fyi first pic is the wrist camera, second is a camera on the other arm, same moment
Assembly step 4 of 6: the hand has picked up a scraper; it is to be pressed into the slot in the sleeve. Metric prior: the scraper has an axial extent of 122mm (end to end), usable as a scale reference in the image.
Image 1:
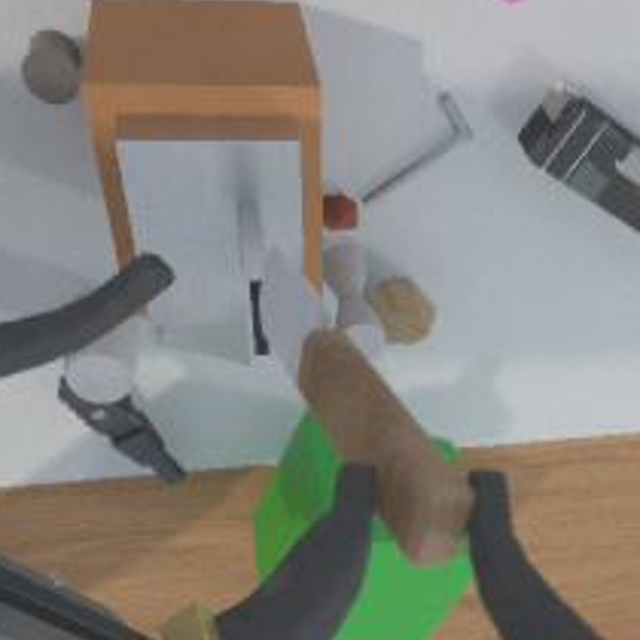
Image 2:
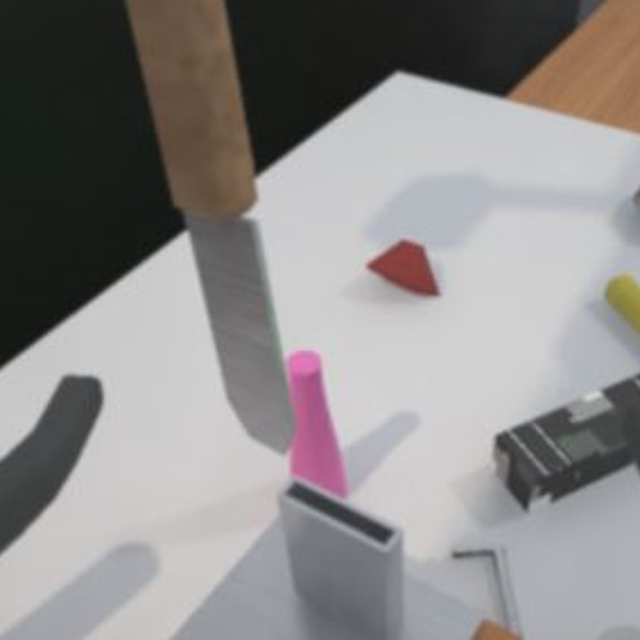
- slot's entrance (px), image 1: [259, 319]
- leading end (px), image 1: [263, 279]
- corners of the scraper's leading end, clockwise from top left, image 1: [265, 256], [267, 256], [261, 302], [258, 302]
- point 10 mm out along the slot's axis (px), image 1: [262, 339]
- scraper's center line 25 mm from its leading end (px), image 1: [288, 314]
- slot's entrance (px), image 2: [338, 512]
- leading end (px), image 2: [267, 445]
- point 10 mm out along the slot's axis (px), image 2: [336, 483]
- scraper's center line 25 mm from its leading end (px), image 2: [245, 343]
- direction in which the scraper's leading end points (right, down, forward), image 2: [0.09, 0.84, 0.53]
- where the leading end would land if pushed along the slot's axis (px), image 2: [272, 472]
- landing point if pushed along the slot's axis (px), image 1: [260, 260]

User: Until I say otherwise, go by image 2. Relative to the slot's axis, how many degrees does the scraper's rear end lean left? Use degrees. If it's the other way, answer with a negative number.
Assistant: 2

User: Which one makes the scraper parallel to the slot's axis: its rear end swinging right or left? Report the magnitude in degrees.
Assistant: 2 degrees right

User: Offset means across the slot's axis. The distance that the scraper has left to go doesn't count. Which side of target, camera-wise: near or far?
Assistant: Far.

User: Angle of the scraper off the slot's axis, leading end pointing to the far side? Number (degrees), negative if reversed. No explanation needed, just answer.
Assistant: -17

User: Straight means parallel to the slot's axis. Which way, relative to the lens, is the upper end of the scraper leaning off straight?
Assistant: Away from the lens

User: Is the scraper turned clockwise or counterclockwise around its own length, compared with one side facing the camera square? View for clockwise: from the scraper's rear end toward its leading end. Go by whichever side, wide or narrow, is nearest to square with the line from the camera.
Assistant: counterclockwise

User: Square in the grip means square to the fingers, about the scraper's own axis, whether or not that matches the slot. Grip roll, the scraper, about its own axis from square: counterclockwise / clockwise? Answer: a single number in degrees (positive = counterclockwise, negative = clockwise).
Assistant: -11

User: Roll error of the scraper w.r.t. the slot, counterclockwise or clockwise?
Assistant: clockwise

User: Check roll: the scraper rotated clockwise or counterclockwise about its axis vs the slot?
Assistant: clockwise
